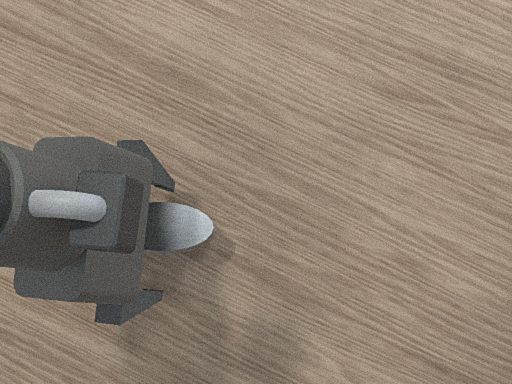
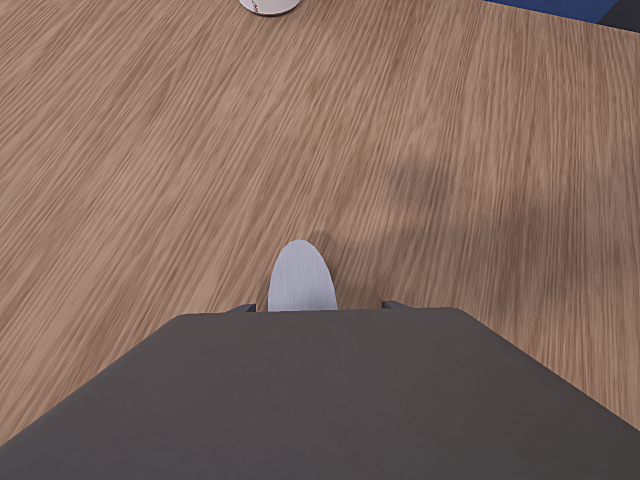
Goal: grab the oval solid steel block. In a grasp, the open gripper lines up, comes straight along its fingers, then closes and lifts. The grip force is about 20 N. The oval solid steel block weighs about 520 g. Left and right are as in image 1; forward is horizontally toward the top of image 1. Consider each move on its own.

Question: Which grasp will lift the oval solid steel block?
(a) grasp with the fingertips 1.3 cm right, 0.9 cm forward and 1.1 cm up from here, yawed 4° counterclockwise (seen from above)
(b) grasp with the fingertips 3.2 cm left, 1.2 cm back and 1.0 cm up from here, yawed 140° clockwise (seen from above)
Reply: (a)

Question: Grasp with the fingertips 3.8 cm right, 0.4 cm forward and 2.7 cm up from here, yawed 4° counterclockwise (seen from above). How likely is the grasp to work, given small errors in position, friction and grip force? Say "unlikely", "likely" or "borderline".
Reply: unlikely

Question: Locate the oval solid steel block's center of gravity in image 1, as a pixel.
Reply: (162, 228)
